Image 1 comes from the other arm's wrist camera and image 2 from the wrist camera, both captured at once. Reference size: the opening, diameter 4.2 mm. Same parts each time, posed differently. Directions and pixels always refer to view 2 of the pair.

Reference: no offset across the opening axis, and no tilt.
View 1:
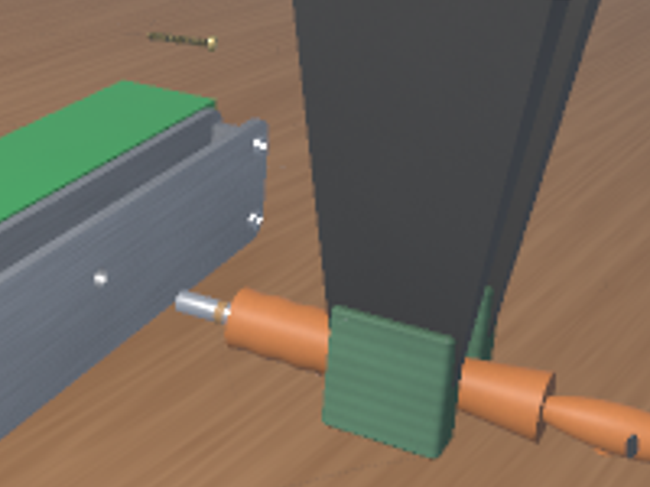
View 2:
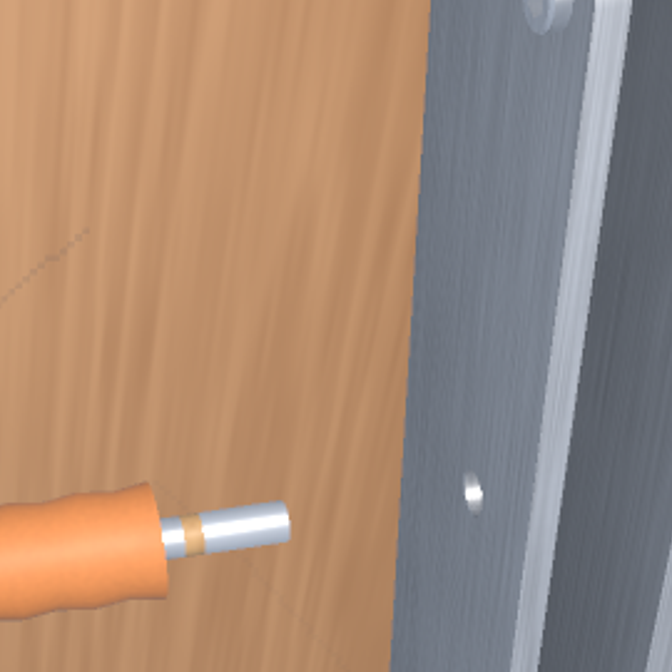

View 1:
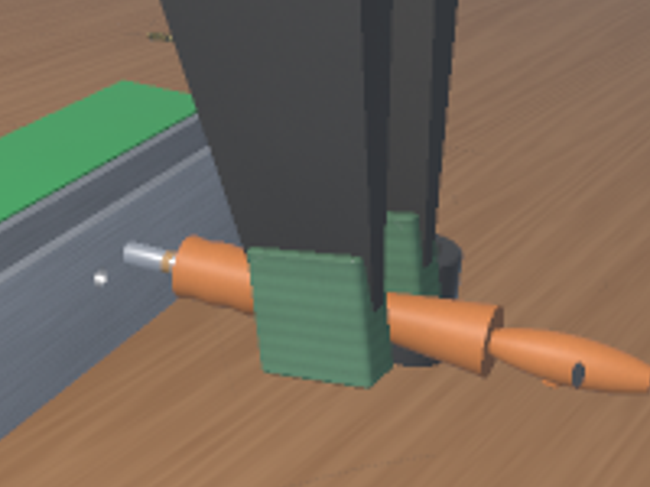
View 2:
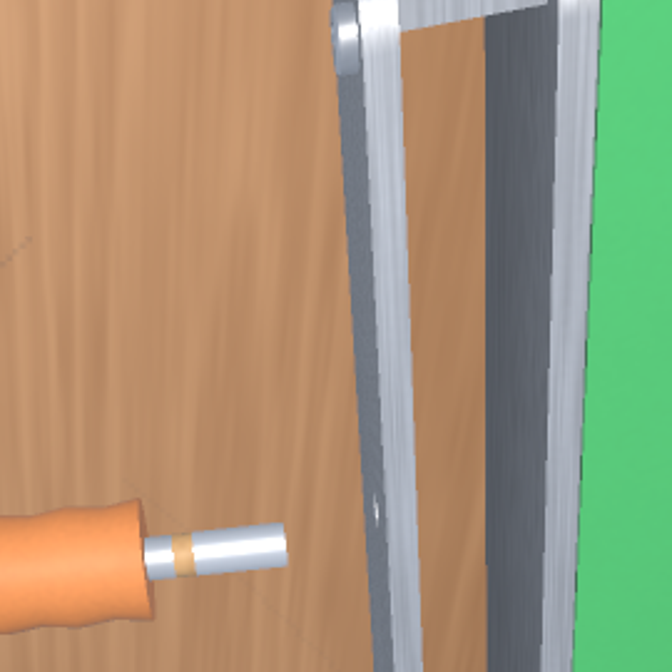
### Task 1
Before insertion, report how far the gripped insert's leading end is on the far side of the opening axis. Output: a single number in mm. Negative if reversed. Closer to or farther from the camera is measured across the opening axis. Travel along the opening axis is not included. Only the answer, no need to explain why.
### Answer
-9

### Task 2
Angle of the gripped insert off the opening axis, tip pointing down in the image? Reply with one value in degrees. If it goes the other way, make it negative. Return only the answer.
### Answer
-1

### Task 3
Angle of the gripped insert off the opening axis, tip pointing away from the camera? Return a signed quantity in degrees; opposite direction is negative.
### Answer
1
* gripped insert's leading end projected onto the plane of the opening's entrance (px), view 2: (384, 535)

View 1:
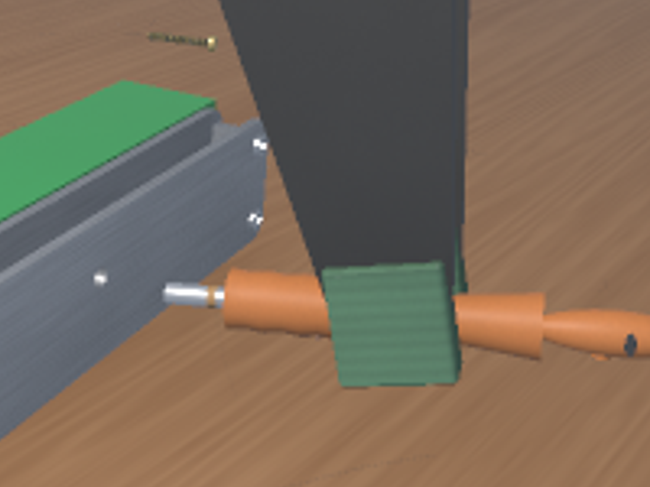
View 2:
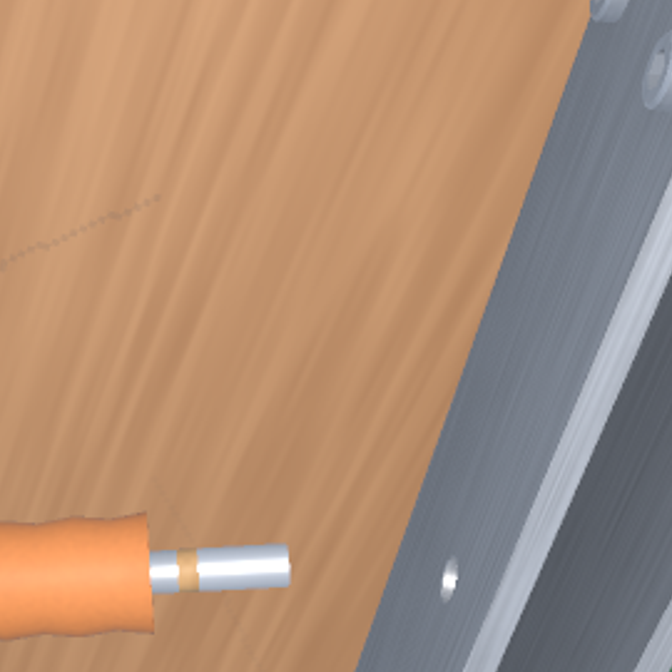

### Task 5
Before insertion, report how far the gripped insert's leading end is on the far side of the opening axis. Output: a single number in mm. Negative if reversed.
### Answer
1

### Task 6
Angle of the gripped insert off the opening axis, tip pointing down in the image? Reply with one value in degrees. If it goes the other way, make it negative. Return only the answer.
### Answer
-13

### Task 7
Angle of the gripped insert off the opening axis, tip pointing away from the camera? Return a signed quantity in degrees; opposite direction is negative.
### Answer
-4
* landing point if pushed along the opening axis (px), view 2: (444, 591)

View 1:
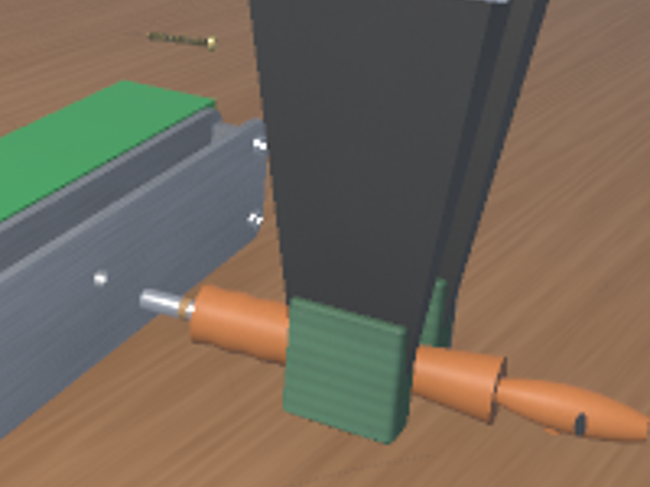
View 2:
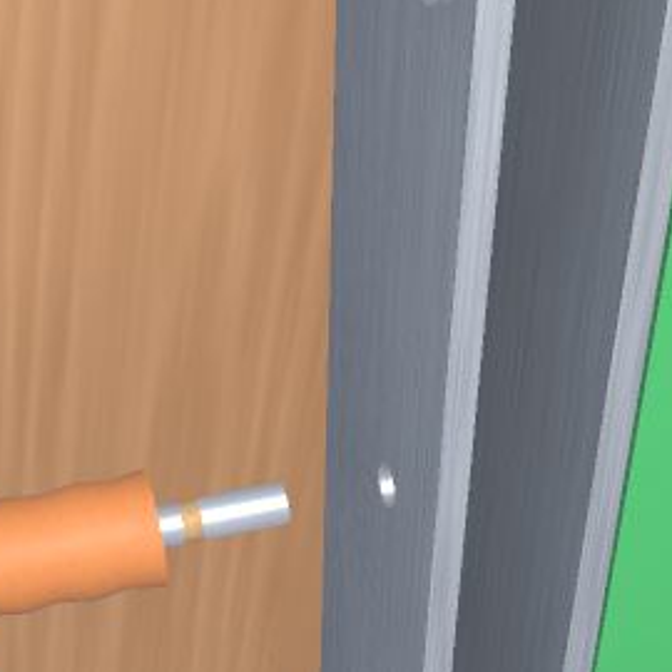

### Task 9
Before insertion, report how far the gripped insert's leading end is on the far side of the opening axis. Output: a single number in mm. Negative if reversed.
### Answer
4

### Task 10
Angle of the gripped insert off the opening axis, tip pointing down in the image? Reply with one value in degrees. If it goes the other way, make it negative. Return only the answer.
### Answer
-3

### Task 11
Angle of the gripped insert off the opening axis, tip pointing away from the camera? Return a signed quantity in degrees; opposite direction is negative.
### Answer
-2
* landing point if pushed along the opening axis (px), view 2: (373, 488)

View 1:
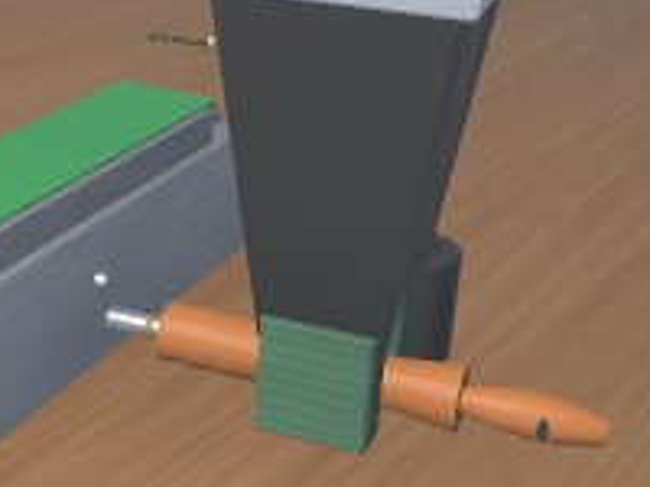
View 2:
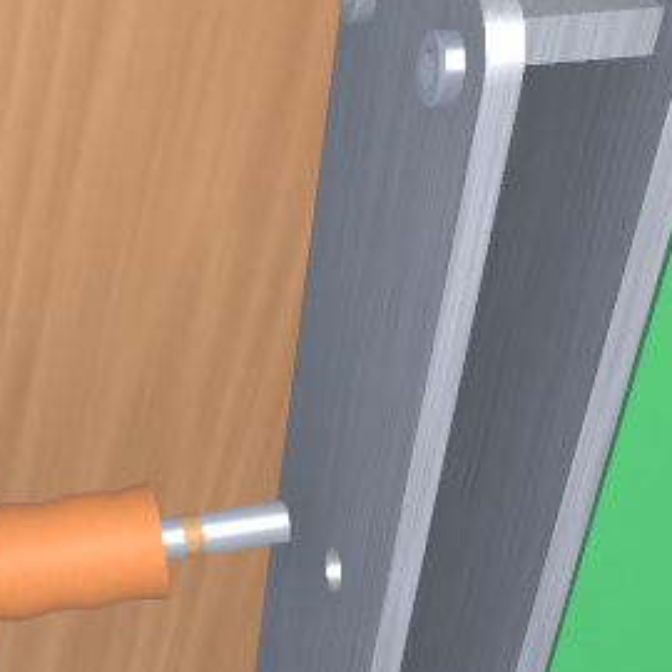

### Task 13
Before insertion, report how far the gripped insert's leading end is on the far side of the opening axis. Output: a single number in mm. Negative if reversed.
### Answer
6

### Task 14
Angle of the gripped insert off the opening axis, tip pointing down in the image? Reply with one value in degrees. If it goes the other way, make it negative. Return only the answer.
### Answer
-5

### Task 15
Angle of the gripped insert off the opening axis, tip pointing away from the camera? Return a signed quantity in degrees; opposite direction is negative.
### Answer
-3
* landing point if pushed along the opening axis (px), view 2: (311, 519)

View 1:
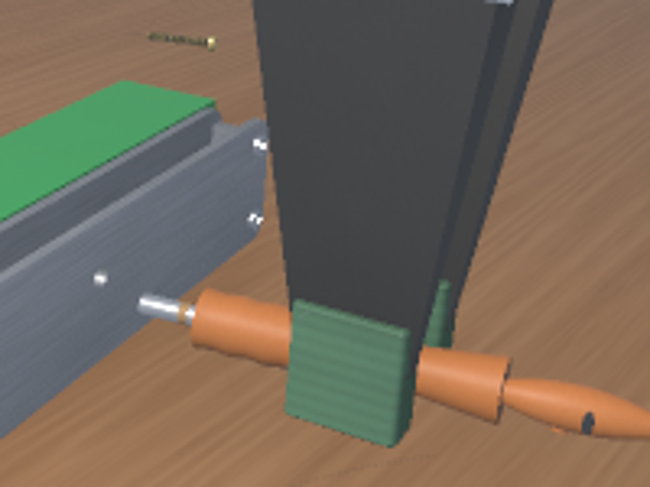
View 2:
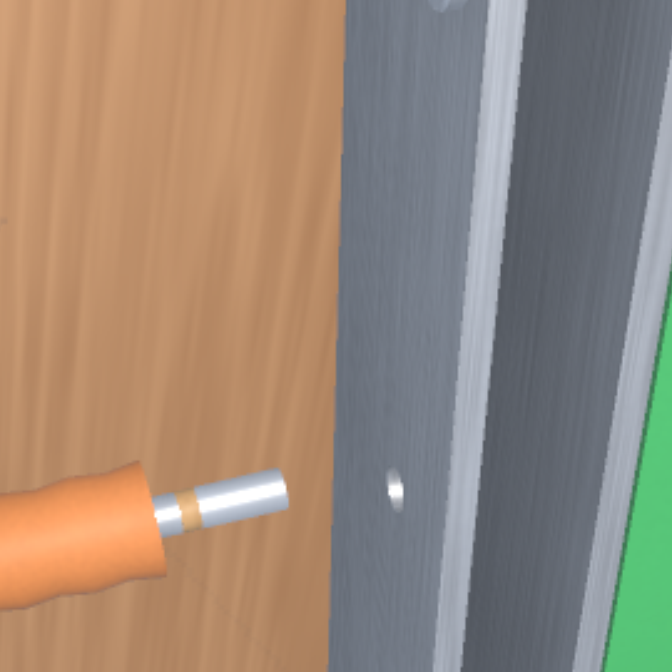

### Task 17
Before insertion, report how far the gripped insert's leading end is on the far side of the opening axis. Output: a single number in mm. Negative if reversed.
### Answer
2

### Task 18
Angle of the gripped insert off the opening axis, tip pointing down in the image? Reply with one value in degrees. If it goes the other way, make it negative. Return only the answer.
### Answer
-4

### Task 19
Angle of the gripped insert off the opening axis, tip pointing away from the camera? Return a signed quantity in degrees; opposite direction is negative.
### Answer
-3
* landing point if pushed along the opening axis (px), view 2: (384, 472)
